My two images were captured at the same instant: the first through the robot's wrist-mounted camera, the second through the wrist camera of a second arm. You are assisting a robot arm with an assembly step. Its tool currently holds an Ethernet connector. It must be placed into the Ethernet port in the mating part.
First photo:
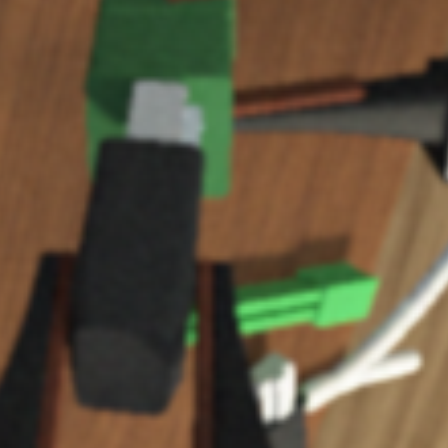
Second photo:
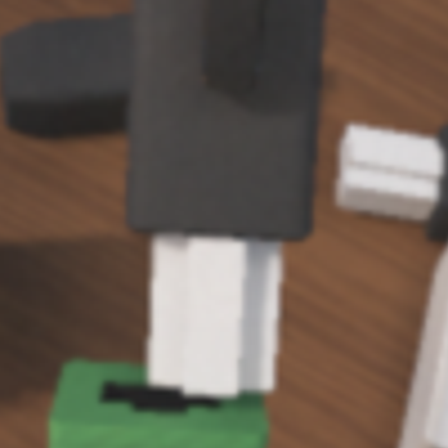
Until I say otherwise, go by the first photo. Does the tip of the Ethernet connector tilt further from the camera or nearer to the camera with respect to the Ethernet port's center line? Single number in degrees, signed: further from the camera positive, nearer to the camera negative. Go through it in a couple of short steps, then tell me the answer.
If it were straight, the Ethernet connector would be seen about 36° from end-on
It's seen about 37° from end-on
Its tail end leans 37 - 36 = 1° further from the camera, so its tip points nearer to the camera
So: -1
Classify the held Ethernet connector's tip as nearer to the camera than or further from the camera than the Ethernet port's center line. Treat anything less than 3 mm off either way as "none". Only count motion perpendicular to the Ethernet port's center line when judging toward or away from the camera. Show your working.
The first photo: tip at x=159, y=117, Ethernet port at x=158, y=138
The second photo: tip at x=212, y=380, Ethernet port at x=161, y=395
Let g be the gap along the axis, d the offset away from the first photo's camera, and s the offset to the right in the first photo
s ≈ -0.1 mm
In the first photo it looks -2.7 mm out along the axis: 0.6 g + 0.8 d = -2.7
In the second photo it looks 1.7 mm out along the axis: 0.95 g + 0.03 d - 0.31 s = 1.7
Solving: g = 1.9 mm, d = -4.8 mm
So: nearer
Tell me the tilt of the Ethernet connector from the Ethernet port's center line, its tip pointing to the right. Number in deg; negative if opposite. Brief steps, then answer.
Tip at x=159, y=117
30 mm back along its center line: x=137, y=275
If it were straight, that would be at x=145, y=273
The difference has a component of 8.2 px to the left
At about 8.8 px/mm, that's 8.2 / 8.8 = 0.9 mm
Its tail end leans asin(0.9 / 30) = 2° that way, so its tip points to the right
So: +2
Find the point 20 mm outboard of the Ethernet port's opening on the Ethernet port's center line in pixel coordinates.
x=150, y=235
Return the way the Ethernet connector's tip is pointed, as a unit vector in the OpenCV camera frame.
[0.12, -0.66, 0.74]
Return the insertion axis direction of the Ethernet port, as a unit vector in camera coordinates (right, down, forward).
[0.09, -0.65, 0.75]
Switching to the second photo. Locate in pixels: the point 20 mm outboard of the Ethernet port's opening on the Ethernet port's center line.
x=172, y=192
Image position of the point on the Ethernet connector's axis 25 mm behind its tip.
x=225, y=122
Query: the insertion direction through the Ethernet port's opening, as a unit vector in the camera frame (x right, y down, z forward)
[-0.05, 0.91, 0.42]
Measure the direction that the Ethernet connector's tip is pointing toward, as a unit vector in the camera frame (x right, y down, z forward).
[-0.04, 0.92, 0.39]
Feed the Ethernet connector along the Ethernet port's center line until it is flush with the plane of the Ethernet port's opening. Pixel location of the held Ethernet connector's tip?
x=210, y=398
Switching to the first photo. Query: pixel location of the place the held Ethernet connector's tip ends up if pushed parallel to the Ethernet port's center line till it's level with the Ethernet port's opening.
x=160, y=109
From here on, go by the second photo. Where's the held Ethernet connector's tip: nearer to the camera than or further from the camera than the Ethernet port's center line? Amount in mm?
nearer, 0.2 mm
